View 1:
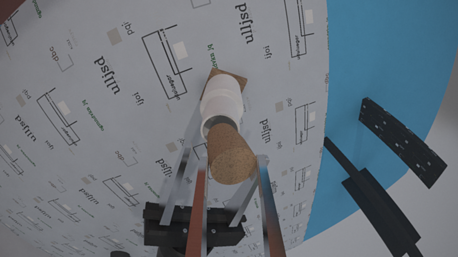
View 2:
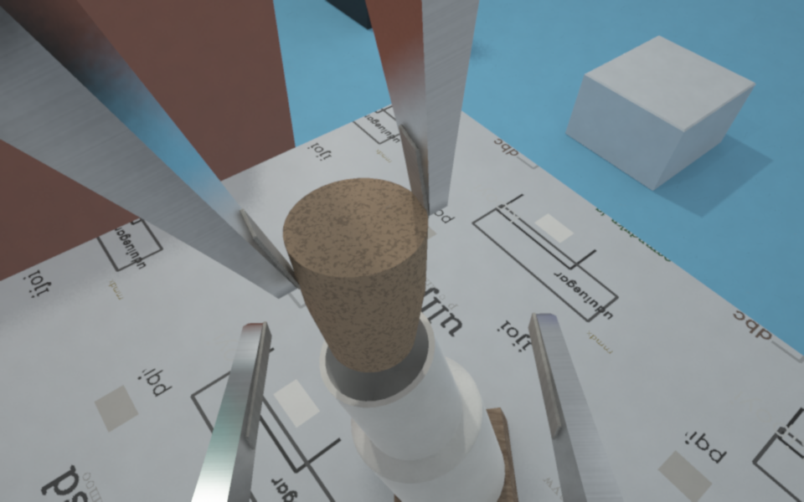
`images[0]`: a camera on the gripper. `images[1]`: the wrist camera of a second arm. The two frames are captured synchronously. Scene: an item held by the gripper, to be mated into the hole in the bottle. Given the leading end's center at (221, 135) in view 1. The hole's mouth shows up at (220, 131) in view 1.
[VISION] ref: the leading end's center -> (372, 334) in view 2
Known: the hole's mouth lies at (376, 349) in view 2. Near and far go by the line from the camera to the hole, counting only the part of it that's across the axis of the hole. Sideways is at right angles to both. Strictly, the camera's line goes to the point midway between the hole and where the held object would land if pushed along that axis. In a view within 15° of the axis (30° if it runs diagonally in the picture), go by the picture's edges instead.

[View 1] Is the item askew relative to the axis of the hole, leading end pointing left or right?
left

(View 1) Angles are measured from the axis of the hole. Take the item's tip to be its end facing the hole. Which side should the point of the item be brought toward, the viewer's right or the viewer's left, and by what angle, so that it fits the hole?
The viewer's right, 13°

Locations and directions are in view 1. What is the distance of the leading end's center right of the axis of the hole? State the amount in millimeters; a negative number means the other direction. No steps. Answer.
1.3

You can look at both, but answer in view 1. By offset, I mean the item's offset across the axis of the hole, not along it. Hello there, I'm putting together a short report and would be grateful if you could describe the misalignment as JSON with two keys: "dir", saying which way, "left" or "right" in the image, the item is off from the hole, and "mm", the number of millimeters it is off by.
{"dir": "right", "mm": 1.3}
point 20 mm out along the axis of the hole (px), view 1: (219, 143)
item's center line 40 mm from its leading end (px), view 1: (232, 164)
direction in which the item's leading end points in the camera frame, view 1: [-0.25, -0.49, 0.83]
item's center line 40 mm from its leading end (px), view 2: (357, 235)
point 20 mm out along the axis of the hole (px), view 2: (354, 315)
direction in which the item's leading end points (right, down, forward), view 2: [0.05, 0.70, 0.71]
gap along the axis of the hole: 7.9 mm
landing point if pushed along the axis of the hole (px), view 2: (379, 347)
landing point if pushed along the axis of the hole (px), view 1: (221, 131)

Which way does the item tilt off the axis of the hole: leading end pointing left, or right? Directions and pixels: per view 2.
left

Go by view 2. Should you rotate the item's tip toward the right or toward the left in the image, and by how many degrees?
Toward the right, 13°

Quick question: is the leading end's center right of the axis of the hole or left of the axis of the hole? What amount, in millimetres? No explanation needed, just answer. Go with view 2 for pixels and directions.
right, 1.3 mm

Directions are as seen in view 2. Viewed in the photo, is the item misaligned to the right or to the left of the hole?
Right
